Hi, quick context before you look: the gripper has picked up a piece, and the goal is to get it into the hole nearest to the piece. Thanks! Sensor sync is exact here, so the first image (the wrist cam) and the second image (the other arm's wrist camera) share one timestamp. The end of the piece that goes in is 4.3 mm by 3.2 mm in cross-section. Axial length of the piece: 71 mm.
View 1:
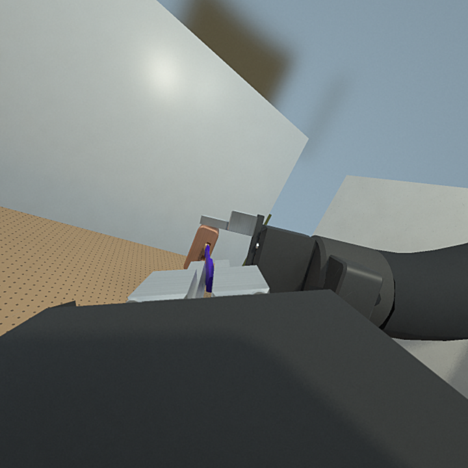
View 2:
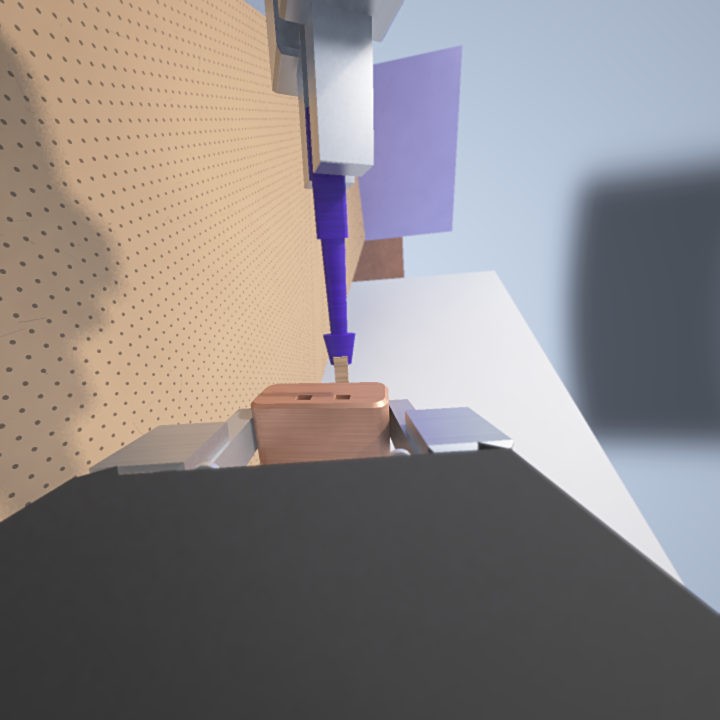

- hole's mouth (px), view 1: (208, 245)
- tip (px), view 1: (206, 246)
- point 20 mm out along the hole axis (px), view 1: (206, 251)
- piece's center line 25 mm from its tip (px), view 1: (207, 255)
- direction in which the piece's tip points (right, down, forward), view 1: [-0.16, -0.17, 0.97]
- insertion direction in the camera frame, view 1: [-0.05, -0.16, 0.99]
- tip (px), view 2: (342, 380)
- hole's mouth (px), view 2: (342, 396)
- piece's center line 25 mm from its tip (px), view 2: (337, 304)
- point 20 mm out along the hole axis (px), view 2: (337, 336)
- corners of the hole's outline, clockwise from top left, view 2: (335, 394), (350, 394), (349, 399), (333, 399)
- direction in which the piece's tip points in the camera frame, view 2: [0.04, 0.93, 0.37]
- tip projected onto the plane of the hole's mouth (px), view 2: (343, 395)
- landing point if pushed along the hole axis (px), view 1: (207, 244)
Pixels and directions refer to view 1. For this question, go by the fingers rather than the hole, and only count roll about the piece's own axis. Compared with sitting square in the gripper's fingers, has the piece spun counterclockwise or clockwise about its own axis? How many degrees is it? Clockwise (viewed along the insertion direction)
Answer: Unclear from this view: probably between 40.0° clockwise and 2.0° counterclockwise. A closer look or another angle would help.
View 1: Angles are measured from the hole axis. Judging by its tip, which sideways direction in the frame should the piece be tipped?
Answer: Right
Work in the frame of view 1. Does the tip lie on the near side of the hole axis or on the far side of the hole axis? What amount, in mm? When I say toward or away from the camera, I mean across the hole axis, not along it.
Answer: 0 mm
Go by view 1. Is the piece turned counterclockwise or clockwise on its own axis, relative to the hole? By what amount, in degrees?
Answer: Hard to tell from this view: probably between 22.0° clockwise and 20.0° counterclockwise. A closer look or another angle would help.
